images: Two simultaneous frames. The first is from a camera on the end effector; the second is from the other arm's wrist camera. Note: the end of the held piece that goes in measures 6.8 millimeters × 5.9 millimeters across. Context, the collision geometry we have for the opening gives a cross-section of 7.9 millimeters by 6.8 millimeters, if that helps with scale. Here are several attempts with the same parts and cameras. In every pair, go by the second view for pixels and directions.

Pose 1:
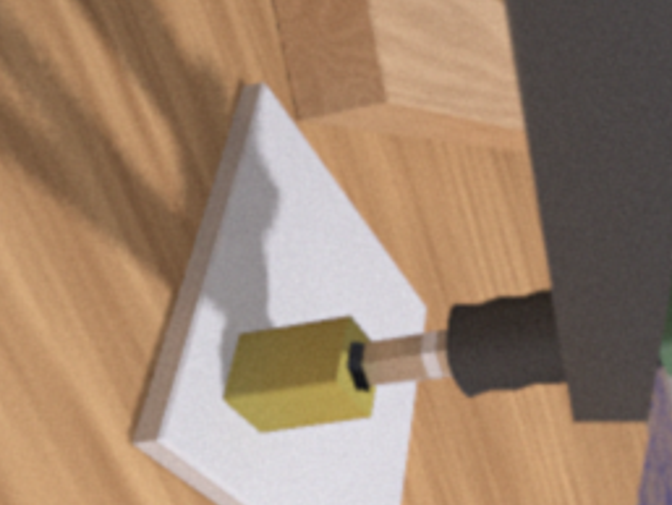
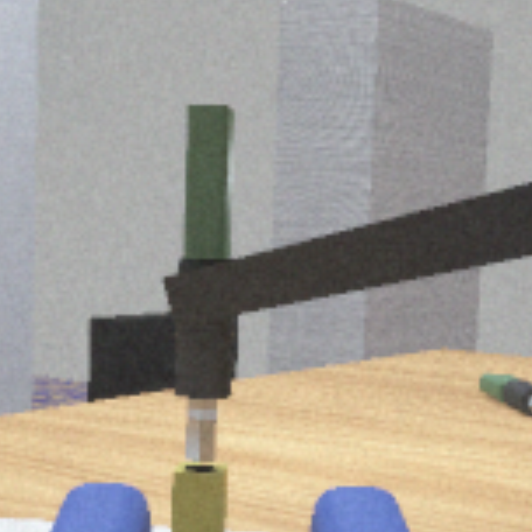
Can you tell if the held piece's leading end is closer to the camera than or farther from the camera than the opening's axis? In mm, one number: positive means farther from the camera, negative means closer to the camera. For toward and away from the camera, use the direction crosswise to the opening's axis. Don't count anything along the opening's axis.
0

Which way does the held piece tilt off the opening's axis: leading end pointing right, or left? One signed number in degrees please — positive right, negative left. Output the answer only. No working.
0

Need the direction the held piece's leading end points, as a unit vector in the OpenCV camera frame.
[-0.03, 0.99, 0.11]

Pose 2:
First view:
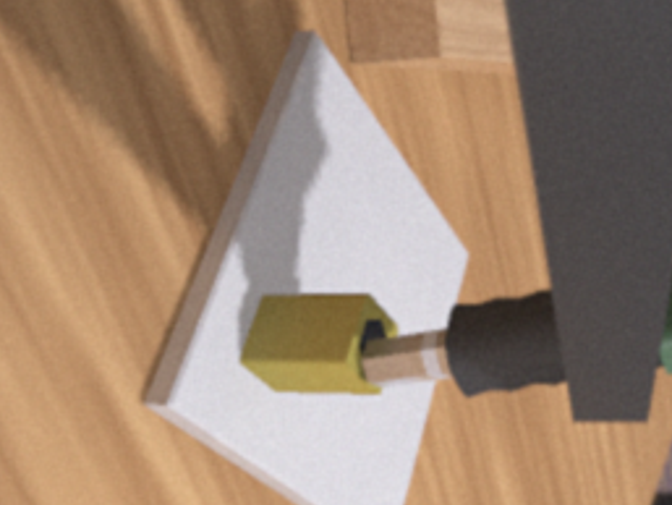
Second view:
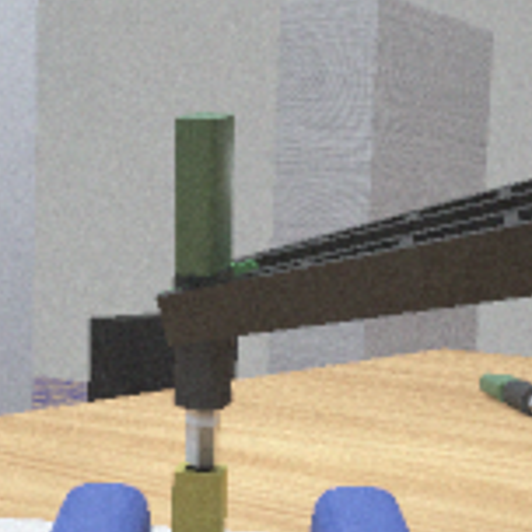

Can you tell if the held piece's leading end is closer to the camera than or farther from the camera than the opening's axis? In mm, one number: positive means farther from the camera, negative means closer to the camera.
3

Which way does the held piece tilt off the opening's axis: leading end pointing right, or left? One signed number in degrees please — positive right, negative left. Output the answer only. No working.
1

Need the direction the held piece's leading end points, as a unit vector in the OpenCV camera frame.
[-0.02, 0.96, 0.28]

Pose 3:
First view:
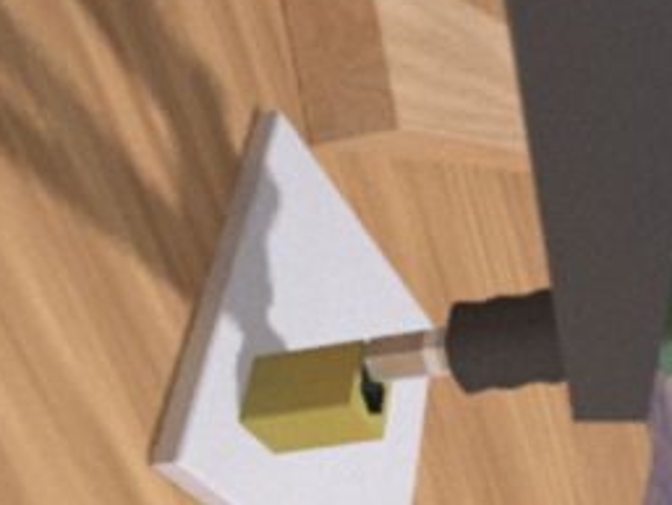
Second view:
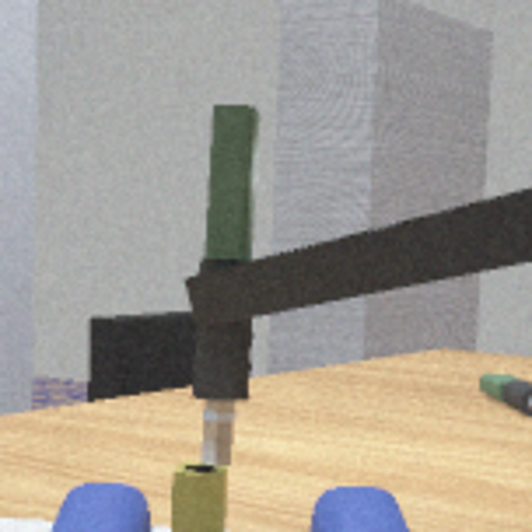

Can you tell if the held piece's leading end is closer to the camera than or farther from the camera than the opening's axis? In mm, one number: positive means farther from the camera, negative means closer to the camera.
-3

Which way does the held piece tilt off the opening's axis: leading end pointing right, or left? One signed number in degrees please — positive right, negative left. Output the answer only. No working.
-2

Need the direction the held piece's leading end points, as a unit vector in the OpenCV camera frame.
[-0.06, 1.00, 0.08]
